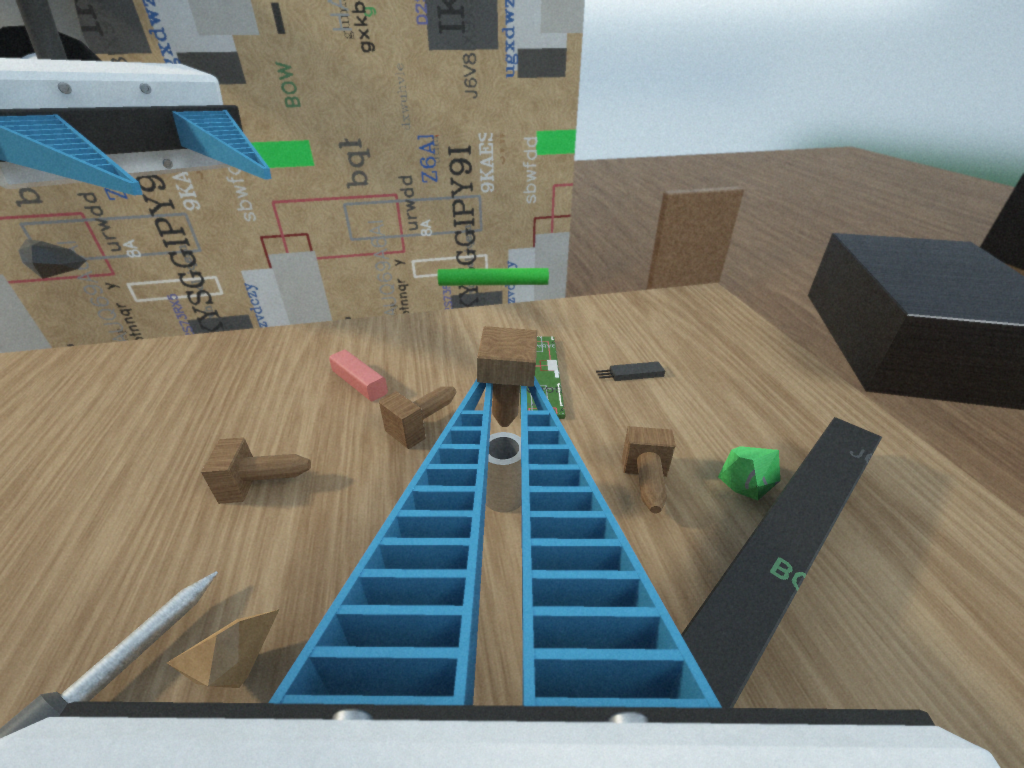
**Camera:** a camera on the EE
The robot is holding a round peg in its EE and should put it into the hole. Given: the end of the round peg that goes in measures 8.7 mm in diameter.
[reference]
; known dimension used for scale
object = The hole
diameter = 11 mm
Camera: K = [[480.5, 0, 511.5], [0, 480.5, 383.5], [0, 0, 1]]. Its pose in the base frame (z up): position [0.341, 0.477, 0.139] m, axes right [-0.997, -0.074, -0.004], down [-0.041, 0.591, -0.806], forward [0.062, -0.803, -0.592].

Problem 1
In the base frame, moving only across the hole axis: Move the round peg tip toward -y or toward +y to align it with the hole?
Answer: +y
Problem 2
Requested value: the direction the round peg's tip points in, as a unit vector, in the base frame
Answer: [0.06, -0.04, -1.00]
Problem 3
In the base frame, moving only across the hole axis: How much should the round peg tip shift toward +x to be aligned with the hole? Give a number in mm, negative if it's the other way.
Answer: 0.3
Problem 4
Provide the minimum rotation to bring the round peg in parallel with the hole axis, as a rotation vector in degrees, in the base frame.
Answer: [3, 3, 0]
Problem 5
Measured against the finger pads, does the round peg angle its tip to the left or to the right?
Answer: left
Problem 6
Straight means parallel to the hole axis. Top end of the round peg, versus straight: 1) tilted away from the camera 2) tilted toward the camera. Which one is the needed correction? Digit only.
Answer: 1
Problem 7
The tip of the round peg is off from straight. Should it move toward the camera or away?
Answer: toward
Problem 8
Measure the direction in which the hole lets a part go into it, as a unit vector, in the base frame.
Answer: [0.00, 0.00, -1.00]
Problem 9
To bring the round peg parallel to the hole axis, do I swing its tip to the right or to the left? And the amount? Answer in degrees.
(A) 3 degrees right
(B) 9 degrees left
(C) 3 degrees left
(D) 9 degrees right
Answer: A
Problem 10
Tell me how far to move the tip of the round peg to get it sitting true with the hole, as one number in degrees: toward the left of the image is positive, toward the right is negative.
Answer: -3°
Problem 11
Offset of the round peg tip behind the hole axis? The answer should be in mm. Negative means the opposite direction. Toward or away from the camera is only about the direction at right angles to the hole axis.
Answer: 3.5
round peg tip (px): x=504, y=423
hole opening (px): x=503, y=447
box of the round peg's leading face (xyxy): [498, 419, 510, 427]
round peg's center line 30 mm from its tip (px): x=508, y=350
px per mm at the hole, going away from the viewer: 2.1
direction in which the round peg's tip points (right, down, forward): [-0.05, 0.77, 0.63]
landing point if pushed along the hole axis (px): x=504, y=440
